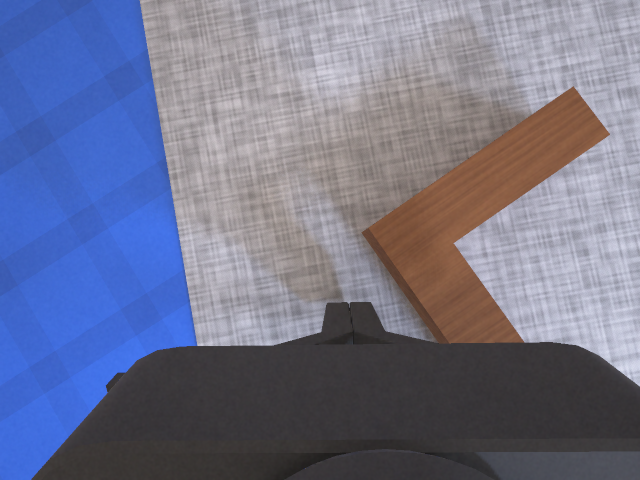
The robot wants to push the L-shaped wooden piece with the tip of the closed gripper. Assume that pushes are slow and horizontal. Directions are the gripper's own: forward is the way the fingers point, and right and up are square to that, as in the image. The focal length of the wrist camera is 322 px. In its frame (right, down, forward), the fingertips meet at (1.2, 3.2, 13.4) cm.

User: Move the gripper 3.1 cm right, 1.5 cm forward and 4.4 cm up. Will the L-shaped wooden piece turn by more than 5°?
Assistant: Yes.

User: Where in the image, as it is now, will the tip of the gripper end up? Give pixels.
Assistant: (420, 205)

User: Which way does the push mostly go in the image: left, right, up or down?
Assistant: up

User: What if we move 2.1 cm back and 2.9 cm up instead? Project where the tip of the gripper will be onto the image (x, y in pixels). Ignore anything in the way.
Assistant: (353, 272)

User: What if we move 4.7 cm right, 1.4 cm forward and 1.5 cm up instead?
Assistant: (453, 271)
